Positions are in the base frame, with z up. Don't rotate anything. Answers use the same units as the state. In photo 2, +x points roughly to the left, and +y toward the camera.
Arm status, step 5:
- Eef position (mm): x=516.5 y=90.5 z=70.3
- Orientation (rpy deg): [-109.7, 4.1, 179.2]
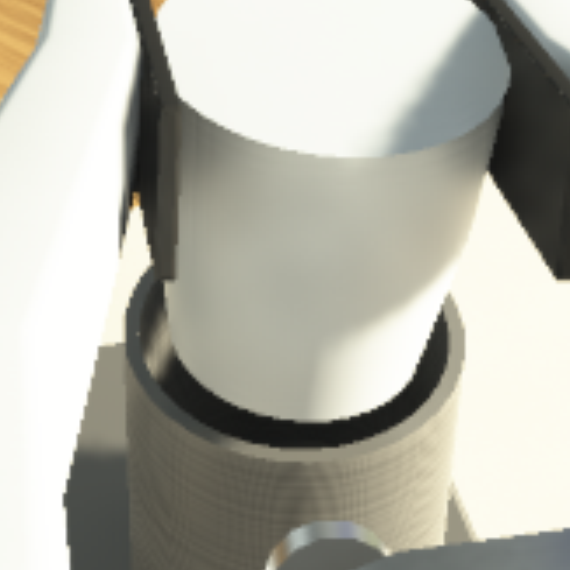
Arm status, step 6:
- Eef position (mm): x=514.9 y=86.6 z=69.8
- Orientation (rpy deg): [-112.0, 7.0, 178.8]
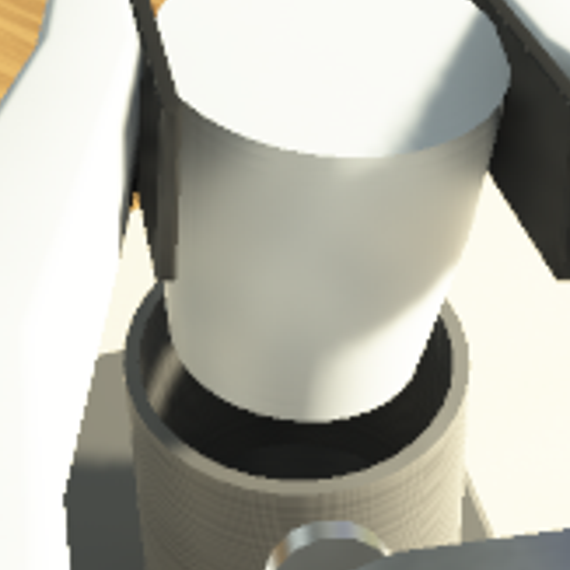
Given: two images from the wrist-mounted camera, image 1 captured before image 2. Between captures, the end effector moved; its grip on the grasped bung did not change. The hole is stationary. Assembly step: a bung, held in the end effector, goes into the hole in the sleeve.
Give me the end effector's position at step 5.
x=516.5 y=90.5 z=70.3
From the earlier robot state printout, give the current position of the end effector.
x=514.9 y=86.6 z=69.8
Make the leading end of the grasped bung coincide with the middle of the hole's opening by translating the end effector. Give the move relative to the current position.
x=0.0 y=0.2 z=-3.0
